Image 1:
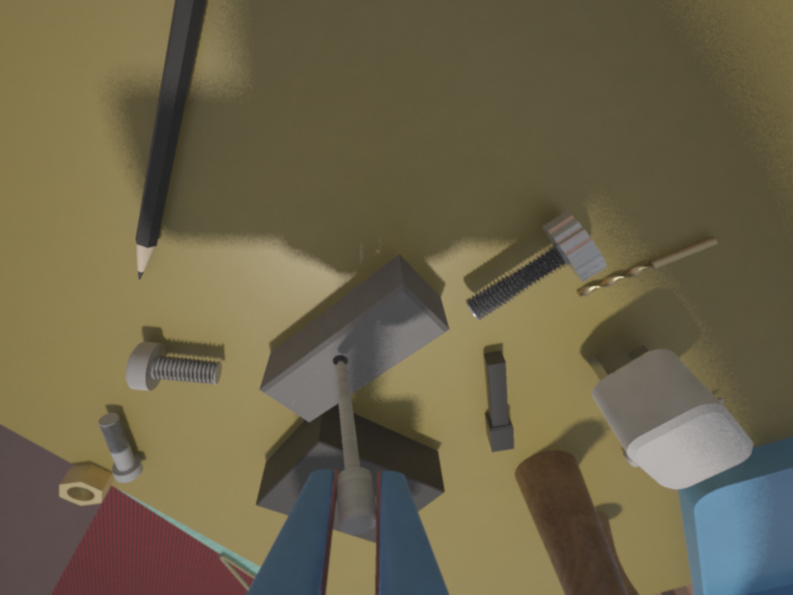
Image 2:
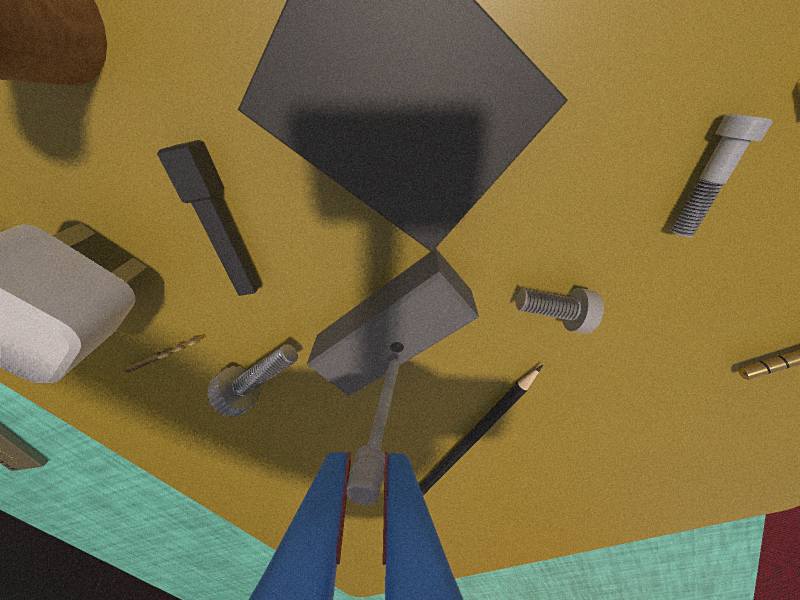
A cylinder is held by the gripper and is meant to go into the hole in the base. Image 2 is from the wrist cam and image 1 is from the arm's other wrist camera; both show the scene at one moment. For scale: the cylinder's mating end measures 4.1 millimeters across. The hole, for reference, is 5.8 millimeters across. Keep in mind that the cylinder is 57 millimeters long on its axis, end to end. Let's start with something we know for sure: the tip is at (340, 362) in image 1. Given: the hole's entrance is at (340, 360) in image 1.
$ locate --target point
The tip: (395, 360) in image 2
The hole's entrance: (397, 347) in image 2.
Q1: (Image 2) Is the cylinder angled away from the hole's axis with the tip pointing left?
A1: No

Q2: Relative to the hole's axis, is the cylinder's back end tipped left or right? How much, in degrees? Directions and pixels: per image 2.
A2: Left, 8 deg

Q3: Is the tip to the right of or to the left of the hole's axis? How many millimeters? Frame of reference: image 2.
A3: 0 mm

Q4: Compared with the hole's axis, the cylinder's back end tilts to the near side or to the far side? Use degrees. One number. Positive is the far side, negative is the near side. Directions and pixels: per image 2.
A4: -1

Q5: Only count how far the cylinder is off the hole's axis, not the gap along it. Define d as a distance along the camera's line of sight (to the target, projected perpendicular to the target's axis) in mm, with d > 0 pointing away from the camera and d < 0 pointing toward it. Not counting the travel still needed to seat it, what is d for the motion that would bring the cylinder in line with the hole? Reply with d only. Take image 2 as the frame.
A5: -3

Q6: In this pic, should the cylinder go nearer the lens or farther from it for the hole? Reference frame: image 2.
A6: Nearer
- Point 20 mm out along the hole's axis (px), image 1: (337, 402)
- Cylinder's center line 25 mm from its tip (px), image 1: (347, 418)
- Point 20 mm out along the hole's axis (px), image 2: (395, 382)
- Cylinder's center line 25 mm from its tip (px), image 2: (383, 406)
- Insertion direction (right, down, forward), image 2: [0.02, -0.54, 0.84]
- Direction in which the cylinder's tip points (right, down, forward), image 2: [0.15, -0.51, 0.84]
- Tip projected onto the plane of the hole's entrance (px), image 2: (395, 353)
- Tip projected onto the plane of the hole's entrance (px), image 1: (341, 354)
